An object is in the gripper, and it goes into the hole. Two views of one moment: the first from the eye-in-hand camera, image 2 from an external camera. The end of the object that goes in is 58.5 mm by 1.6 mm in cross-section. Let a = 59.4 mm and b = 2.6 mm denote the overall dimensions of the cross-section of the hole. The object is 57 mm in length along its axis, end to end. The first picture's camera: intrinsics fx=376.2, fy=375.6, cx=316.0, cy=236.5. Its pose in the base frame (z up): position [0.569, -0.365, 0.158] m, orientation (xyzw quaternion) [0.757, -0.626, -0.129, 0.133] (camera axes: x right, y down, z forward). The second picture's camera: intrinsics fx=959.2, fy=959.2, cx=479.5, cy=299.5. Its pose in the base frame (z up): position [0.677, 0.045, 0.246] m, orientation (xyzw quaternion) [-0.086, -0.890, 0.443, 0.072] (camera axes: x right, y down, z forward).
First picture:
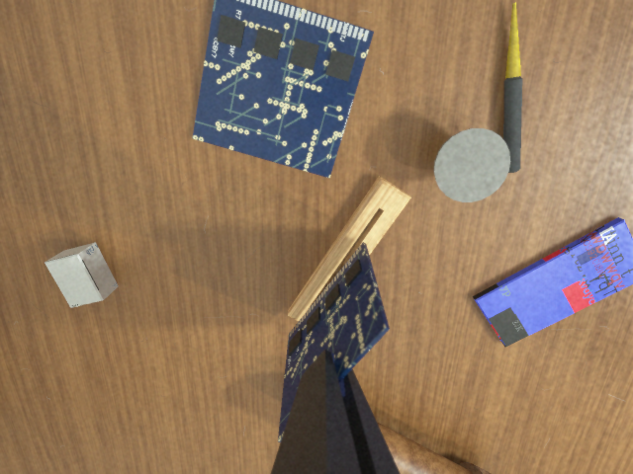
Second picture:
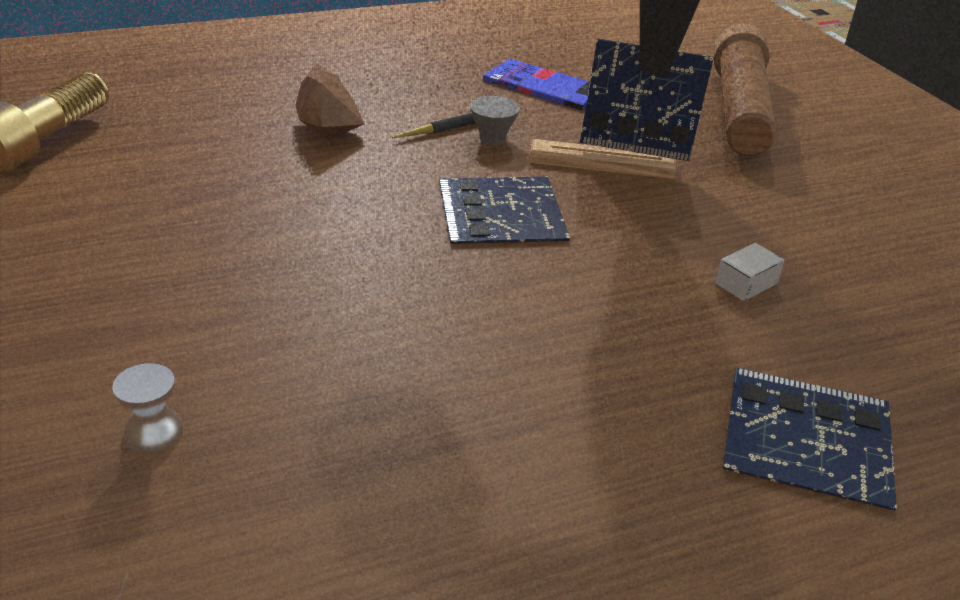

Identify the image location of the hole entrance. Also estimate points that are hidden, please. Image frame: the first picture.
(343, 263)

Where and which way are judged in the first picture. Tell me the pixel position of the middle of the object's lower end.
(325, 291)

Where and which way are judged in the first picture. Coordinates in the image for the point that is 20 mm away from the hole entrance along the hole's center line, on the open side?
(345, 285)

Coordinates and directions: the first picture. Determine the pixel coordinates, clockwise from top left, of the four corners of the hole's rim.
(379, 207), (384, 210), (311, 313), (306, 311)

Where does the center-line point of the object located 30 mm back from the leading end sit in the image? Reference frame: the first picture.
(326, 334)

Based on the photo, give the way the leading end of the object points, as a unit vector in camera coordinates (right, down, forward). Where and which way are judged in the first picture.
[0.00, -0.42, 0.91]

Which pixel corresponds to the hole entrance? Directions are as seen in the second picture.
(606, 152)

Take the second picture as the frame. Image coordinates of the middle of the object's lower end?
(634, 151)

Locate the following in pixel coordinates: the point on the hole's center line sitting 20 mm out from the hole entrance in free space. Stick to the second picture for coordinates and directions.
(610, 118)

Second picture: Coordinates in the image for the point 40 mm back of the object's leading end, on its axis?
(648, 79)

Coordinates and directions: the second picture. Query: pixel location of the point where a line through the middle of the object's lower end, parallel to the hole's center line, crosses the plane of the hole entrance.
(633, 156)

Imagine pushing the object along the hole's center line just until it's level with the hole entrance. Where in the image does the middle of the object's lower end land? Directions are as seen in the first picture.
(325, 288)

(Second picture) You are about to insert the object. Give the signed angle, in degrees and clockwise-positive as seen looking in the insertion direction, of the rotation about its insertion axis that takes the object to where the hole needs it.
-3°

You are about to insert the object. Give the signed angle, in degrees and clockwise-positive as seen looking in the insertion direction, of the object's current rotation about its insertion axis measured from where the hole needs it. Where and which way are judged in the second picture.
+3°

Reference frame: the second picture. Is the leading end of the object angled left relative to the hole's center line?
Yes

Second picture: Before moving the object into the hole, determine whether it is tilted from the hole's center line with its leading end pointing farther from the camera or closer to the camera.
Closer

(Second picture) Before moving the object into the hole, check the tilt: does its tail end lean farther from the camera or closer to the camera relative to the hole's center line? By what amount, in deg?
Farther, 3 degrees
